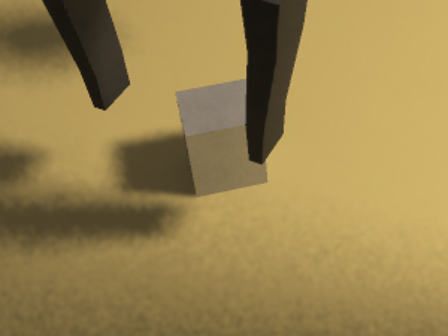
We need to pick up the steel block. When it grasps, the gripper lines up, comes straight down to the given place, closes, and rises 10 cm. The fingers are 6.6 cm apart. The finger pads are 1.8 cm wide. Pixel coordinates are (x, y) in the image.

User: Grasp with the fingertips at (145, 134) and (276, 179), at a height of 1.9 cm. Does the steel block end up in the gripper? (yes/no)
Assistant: no
